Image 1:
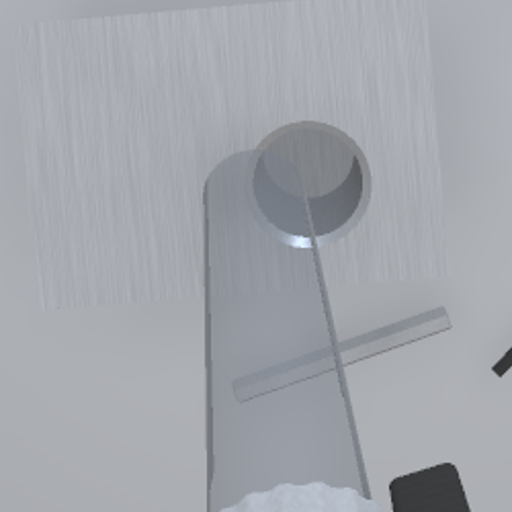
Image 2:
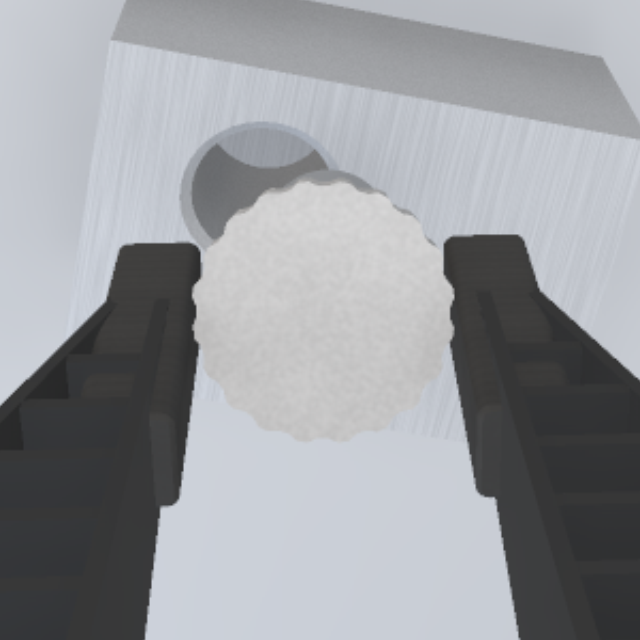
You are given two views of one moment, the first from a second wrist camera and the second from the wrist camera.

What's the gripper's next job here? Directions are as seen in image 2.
Tilt the gripped item's tail end 20.6° further from the camera, pivoting on its tip. Shift the gripped item 11.9 mm to the left and 3.1 mm nearer to the camera. Then push it straight in.
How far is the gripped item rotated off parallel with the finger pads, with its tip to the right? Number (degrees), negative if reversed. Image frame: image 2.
0.7
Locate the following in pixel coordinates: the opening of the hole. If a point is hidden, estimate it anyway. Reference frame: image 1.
[307, 184]
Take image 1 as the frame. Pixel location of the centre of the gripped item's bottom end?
[254, 192]
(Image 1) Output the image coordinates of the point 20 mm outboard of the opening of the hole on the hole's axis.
[307, 203]
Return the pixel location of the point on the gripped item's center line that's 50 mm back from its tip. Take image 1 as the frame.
[270, 341]
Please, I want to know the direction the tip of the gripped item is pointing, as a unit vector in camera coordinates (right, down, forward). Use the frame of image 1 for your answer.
[-0.11, -0.36, 0.93]
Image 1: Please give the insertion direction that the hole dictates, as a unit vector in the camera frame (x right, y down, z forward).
[0.01, -0.03, 1.00]
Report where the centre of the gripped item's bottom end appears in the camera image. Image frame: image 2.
[328, 234]
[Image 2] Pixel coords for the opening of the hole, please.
[262, 199]
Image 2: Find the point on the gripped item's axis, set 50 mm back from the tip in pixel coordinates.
[326, 263]
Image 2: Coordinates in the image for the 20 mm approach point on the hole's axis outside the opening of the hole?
[259, 247]
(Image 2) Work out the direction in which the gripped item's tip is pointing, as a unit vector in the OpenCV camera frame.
[-0.01, -0.03, 1.00]
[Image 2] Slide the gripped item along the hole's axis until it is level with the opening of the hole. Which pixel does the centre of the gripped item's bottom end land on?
[327, 215]
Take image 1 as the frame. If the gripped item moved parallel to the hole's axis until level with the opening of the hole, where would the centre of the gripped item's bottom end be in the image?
[256, 185]
